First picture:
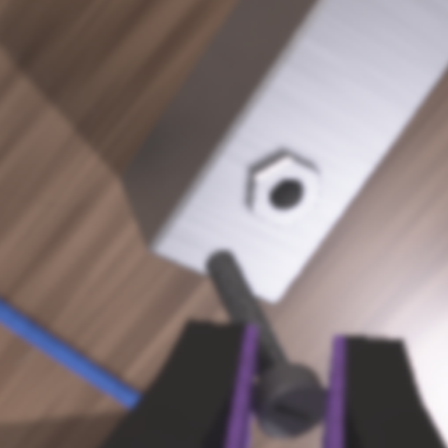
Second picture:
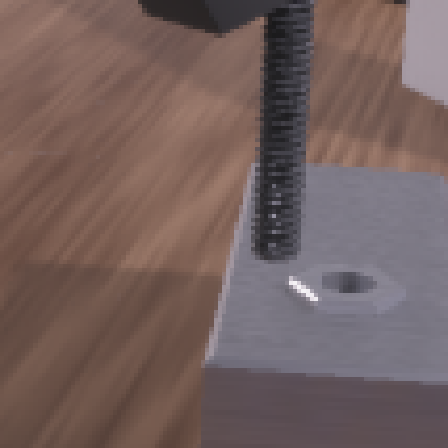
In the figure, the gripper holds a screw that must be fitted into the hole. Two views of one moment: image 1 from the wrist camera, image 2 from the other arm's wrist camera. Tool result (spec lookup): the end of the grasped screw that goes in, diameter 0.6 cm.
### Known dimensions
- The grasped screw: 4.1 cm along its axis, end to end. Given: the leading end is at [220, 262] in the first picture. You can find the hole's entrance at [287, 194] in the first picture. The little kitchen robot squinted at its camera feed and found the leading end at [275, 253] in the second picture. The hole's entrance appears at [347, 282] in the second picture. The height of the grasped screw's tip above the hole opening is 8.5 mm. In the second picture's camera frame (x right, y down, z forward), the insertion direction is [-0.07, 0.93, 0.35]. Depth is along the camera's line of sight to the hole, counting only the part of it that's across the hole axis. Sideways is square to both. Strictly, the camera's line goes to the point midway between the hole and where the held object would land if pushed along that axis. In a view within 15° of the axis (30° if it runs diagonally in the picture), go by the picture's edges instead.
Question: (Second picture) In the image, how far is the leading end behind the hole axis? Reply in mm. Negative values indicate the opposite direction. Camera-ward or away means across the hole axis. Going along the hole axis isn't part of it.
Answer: -13.6
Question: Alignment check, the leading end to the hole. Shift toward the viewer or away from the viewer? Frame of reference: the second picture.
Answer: away
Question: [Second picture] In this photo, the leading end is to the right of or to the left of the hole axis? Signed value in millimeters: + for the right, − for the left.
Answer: -9.0
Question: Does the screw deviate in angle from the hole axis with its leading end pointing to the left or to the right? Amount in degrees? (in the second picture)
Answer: 0 degrees
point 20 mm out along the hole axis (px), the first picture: [324, 254]
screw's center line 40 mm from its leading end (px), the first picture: [293, 410]
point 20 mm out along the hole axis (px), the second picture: [358, 130]
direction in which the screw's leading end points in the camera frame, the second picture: [-0.07, 0.93, 0.35]
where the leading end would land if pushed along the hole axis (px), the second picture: [271, 319]
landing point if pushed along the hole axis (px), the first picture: [207, 236]
